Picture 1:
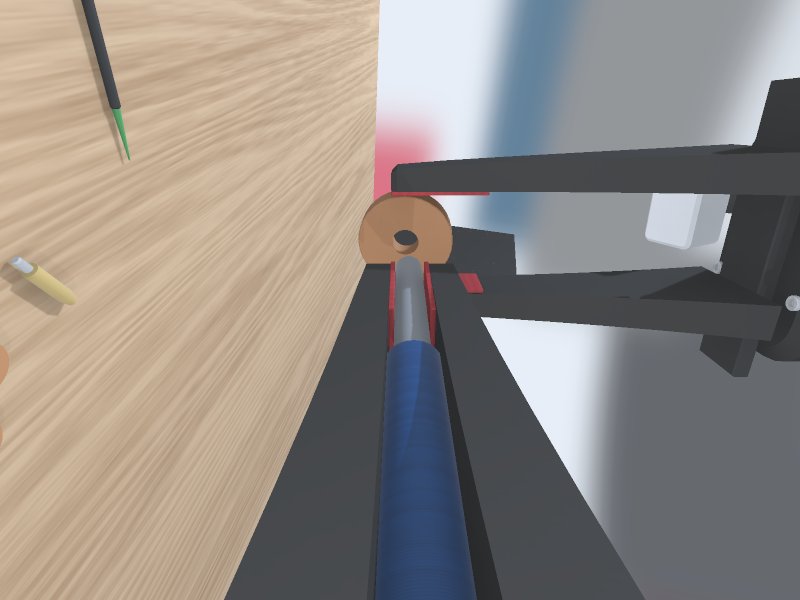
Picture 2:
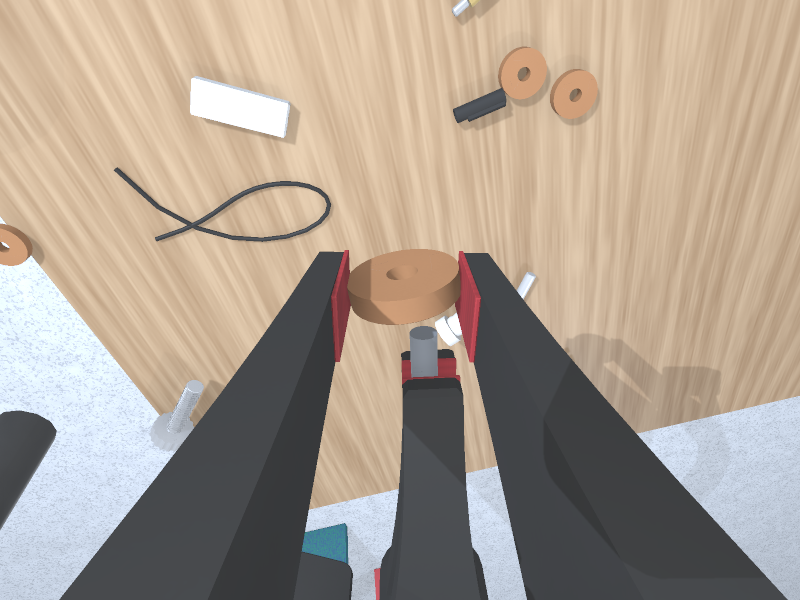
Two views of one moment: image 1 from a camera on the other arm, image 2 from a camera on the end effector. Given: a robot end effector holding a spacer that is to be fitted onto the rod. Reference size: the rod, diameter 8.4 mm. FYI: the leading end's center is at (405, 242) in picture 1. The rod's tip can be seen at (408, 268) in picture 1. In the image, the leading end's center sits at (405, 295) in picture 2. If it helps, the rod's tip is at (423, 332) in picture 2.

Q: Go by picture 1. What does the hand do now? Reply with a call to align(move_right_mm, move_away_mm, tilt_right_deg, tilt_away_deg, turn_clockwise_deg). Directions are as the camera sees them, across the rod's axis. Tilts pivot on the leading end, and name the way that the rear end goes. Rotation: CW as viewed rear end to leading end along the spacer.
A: align(0.8, 4.8, -4, 6, 0)

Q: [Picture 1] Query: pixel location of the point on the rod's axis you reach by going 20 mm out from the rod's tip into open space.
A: (407, 248)

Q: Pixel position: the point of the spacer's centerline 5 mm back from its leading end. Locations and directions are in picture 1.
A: (405, 236)

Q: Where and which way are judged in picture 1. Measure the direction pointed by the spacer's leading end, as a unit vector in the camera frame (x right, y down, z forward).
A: [-0.06, 0.52, -0.85]

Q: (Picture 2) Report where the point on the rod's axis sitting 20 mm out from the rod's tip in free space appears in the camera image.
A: (421, 271)

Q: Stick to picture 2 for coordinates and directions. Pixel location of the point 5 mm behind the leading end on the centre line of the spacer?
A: (403, 279)

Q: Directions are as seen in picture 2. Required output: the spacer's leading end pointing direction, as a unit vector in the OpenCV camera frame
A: [0.15, 0.86, 0.48]

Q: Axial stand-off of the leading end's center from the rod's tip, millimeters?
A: 12 mm

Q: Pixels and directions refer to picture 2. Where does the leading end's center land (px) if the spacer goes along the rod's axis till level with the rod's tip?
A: (407, 331)

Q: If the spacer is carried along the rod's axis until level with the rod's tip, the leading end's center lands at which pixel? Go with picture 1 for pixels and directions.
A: (405, 254)
